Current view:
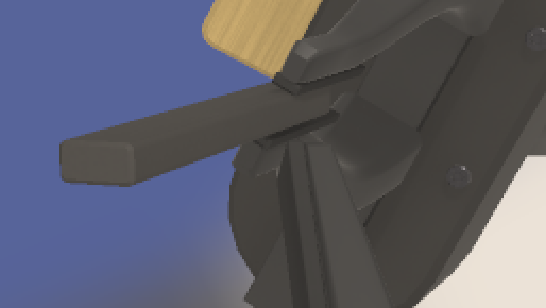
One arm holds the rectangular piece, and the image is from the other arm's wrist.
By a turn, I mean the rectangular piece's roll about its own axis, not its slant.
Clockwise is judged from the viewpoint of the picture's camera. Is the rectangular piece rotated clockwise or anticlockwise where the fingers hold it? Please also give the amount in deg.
29° anticlockwise
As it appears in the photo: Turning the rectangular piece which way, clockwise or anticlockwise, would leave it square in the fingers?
clockwise
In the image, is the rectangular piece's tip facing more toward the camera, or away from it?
toward
